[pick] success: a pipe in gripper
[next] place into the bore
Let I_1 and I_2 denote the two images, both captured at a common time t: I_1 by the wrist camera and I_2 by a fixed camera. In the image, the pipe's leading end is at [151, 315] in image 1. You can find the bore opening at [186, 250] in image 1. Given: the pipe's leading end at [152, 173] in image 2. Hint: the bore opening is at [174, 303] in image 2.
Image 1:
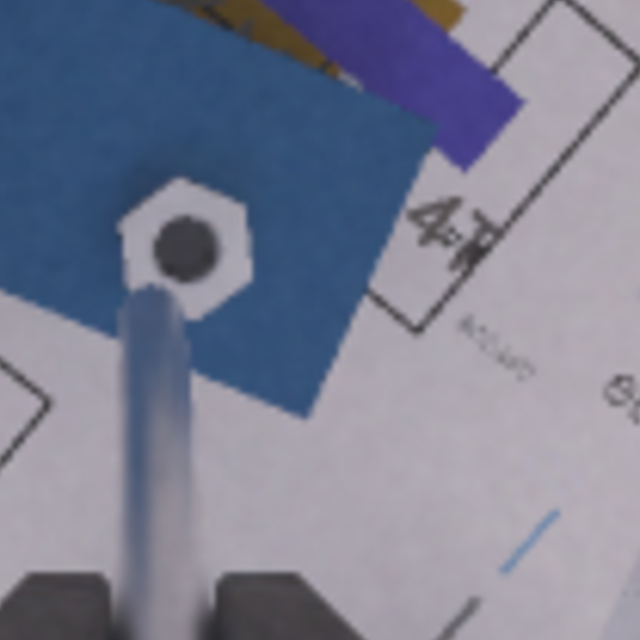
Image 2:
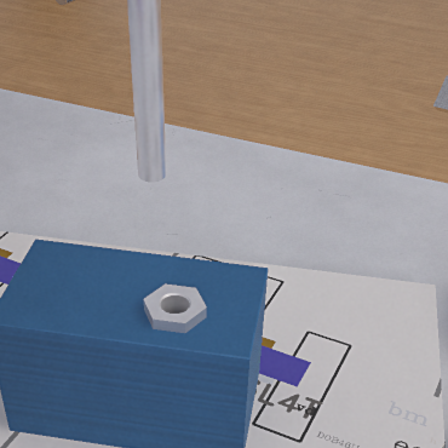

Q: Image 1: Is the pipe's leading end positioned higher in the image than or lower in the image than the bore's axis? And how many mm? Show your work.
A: Tip at [151, 315], bore at [186, 250]
Gap along the axis ≈ 40.2 mm
Pushed straight in, it lands at [141, 271]
Its miss has a component of 21.6 px down in the image
Scale that way ≈ 8.7 px/mm
Offset = 21.6 / 8.7 = 2.5 mm
Answer: 2.5 mm lower
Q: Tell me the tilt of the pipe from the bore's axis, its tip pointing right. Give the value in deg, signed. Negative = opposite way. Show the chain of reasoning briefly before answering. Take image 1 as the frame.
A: Tip at [151, 315]
50 mm back along its center line: [156, 439]
If it were straight, that would be at [170, 397]
The difference has a component of 14.5 px left
At about 12.88 px/mm, that's 14.5 / 12.88 = 1.1 mm
Its rear end leans asin(1.1 / 50) = 1° that way, so its tip points right
Answer: +1
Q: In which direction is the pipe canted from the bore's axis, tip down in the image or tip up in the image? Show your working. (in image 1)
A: Tip at [151, 315]
50 mm back along its center line: [156, 439]
If it were straight, that would be at [170, 397]
The difference has a component of 41.9 px down in the image
At about 12.72 px/mm, that's 41.9 / 12.72 = 3.3 mm
Its rear end leans asin(3.3 / 50) = 4° that way, so its tip points up in the image
Answer: up
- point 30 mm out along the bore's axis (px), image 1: [199, 279]
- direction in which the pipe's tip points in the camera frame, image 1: [0.00, -0.29, 0.96]
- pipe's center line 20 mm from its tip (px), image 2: [148, 91]
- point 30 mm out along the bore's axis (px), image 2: [173, 204]
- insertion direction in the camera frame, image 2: [-0.03, 0.75, 0.67]
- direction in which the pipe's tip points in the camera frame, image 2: [-0.02, 0.70, 0.72]
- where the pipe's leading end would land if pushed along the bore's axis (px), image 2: [156, 311]
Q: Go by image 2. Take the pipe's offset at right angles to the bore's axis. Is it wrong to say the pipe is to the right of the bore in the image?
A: Yes
